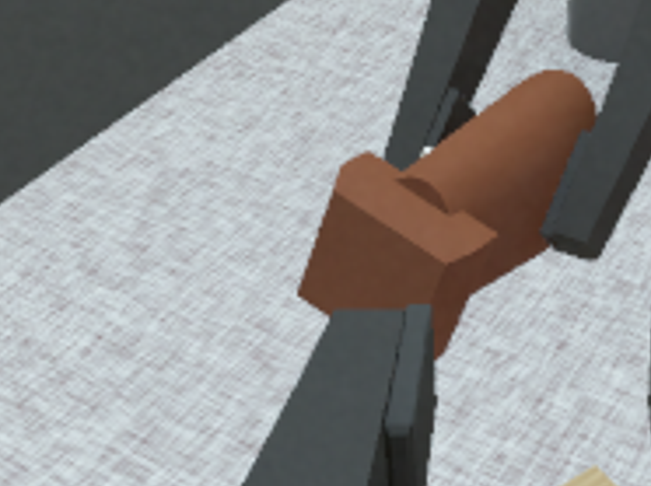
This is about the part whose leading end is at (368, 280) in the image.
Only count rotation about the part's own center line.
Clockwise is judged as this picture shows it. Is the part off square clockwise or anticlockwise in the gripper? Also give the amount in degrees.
14.9 degrees clockwise
